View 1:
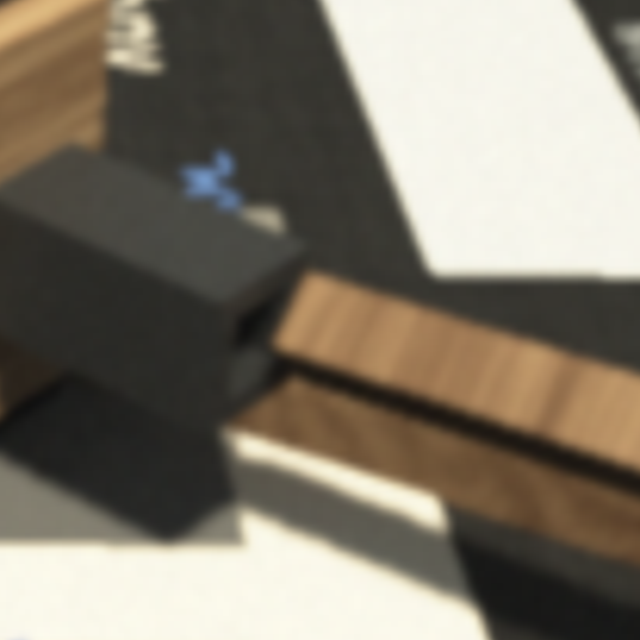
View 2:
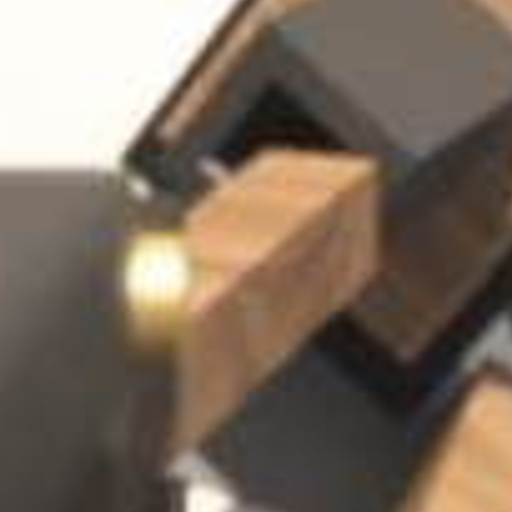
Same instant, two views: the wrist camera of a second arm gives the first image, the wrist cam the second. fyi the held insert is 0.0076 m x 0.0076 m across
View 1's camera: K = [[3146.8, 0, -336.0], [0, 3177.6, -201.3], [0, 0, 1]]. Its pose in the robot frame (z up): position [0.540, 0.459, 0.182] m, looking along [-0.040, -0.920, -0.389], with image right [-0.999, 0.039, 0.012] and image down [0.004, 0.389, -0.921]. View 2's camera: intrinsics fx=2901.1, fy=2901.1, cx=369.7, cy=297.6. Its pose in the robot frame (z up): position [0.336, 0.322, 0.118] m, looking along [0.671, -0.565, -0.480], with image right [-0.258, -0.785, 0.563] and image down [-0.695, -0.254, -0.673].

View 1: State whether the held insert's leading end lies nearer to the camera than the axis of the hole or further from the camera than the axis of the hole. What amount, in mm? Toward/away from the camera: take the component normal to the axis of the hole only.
3.4 mm further
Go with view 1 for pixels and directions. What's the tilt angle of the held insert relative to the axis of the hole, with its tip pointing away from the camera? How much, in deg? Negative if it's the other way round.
-1
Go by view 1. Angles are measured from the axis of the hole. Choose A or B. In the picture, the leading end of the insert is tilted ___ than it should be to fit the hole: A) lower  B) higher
A
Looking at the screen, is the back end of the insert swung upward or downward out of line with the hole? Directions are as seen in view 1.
upward
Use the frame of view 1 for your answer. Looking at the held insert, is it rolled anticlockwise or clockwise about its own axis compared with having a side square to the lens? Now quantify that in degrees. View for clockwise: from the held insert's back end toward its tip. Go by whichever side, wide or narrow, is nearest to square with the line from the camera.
Hard to tell from this view: probably between 49° clockwise and 15° clockwise. A closer look or another angle would help.
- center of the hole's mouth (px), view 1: (259, 341)
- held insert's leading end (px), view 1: (303, 327)
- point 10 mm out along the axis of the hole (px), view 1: (354, 385)
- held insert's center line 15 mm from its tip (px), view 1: (454, 377)
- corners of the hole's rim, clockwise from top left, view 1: (238, 320), (288, 286), (280, 361), (230, 396)
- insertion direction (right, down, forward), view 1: [-0.72, -0.28, 0.64]
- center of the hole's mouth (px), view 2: (282, 163)
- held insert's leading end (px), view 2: (321, 211)
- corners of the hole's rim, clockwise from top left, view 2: (272, 81), (358, 161), (292, 243), (208, 164)
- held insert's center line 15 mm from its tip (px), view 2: (247, 274)
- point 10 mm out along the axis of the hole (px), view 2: (218, 202)
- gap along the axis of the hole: 1.7 mm
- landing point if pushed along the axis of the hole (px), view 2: (331, 204)
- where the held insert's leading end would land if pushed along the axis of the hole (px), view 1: (287, 320)
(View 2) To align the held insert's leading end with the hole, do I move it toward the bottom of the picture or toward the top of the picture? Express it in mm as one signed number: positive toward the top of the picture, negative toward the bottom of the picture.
2.5
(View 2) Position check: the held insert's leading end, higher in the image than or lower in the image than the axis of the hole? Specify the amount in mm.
2.5 mm lower
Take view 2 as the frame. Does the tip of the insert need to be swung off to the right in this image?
Yes.
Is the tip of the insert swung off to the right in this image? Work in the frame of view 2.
No.
